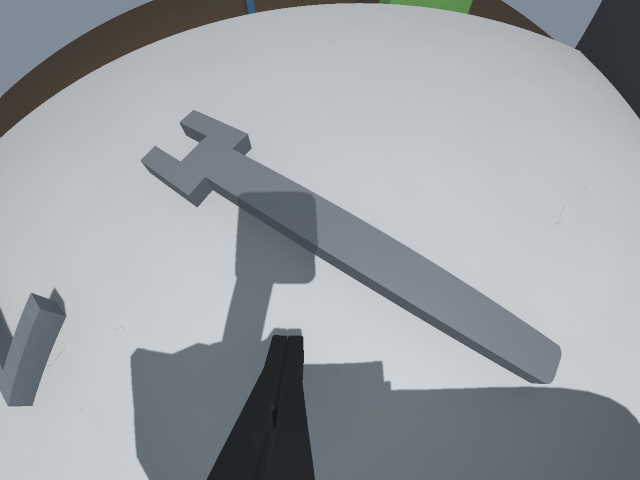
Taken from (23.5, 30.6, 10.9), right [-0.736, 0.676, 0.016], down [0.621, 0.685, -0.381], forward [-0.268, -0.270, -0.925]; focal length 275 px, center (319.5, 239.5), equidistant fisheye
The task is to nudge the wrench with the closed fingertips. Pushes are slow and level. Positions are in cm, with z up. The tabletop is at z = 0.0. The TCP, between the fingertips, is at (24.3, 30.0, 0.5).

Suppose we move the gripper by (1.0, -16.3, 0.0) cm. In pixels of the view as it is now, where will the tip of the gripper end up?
(121, 138)

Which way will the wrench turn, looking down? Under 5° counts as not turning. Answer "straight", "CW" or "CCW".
straight
